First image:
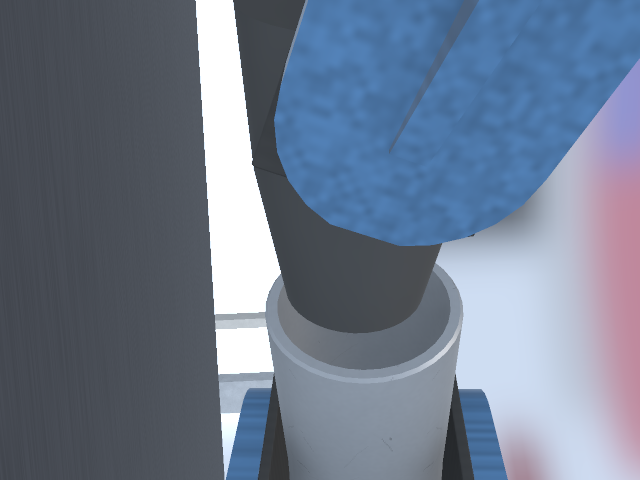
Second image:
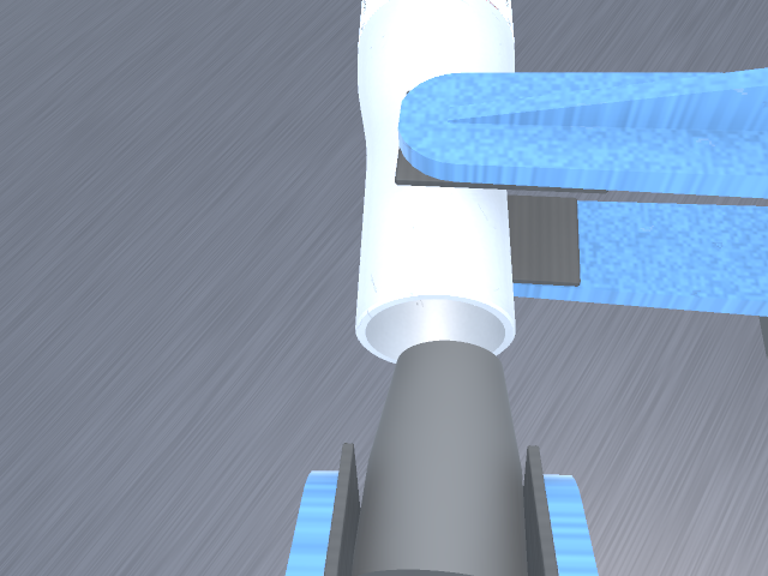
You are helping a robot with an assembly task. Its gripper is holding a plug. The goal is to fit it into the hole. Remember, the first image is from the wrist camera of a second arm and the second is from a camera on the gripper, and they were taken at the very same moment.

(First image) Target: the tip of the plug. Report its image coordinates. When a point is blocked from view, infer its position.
(354, 284)
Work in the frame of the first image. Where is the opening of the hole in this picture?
(362, 300)
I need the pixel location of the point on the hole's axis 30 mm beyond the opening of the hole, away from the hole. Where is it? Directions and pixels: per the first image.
(360, 89)
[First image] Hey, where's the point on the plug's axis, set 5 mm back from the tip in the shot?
(355, 252)
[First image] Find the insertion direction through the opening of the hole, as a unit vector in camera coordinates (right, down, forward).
[0.05, 0.77, 0.63]
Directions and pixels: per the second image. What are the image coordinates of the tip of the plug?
(449, 367)
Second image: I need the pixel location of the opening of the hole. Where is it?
(434, 335)
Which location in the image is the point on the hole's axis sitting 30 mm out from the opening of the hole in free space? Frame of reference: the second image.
(434, 522)
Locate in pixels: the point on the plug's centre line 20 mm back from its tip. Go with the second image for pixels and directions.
(443, 489)
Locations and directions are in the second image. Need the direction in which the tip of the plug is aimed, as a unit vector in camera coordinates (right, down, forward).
[0.10, -0.82, 0.57]
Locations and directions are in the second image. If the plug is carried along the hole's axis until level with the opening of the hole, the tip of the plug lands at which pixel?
(449, 338)
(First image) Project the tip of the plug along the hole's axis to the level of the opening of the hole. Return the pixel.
(354, 313)
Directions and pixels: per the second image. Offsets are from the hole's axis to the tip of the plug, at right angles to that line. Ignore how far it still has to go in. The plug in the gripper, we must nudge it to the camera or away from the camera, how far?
To the camera, 1 mm.
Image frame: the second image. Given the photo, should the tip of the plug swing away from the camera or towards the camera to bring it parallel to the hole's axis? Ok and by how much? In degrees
towards, 3°
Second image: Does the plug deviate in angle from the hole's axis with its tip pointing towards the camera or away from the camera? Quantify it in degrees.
away, 3°
